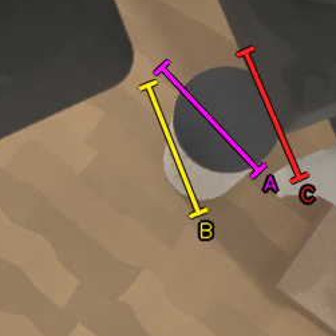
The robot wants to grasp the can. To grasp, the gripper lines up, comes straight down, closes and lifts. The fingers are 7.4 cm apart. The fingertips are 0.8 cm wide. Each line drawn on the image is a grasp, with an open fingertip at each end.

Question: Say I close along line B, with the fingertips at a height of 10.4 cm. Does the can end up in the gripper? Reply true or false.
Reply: false
